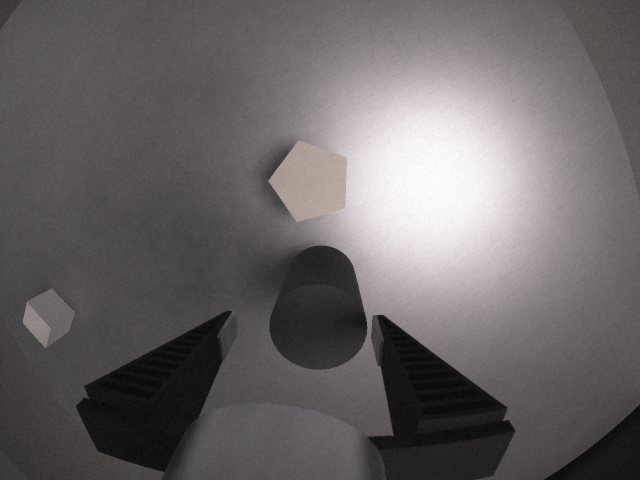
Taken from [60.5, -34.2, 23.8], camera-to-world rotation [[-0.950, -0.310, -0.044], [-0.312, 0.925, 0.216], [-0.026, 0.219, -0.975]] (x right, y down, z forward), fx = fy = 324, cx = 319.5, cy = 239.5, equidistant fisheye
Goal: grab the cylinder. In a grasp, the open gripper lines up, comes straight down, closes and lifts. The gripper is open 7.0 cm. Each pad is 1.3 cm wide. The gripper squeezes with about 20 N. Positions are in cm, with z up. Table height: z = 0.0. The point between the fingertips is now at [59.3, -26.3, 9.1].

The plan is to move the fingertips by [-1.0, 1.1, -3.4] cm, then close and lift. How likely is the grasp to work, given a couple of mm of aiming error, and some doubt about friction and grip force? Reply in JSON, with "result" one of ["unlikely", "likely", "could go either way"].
{"result": "likely"}

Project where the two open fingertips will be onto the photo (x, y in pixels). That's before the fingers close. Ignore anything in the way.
[262, 317] and [373, 319]

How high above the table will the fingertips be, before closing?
5.6 cm

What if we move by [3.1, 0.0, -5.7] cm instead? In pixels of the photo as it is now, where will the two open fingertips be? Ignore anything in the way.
[216, 270] and [317, 273]
